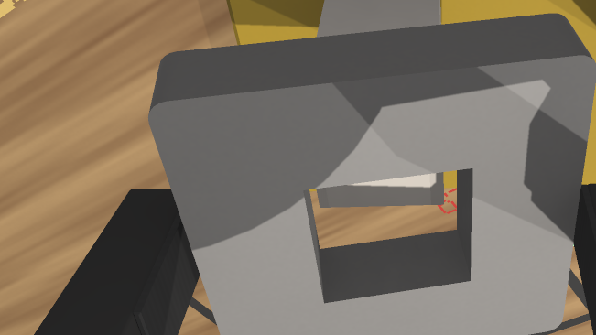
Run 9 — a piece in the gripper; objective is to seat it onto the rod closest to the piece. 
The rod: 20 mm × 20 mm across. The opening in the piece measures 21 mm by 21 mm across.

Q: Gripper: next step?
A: Tilt the piece's rear end 10 deg left and 4 deg away from the camera, pivoting on its leading end. Shift the piece 2 mm left and 1 mm away from the camera. Then push it straight on.
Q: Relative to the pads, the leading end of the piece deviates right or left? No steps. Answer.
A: left
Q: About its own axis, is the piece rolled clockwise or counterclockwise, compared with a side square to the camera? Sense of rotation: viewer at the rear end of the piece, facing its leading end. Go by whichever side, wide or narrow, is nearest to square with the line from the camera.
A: clockwise
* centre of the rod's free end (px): [375, 168]
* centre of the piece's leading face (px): [384, 187]
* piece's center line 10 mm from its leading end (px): [393, 235]
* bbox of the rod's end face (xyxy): [314, 125, 431, 207]
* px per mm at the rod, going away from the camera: 4.9
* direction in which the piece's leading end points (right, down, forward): [-0.19, -0.63, 0.76]
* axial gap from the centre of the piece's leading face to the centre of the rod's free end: 5 mm
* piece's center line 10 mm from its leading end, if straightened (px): [381, 239]
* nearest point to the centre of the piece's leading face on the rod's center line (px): [373, 193]
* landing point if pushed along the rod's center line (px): [386, 162]
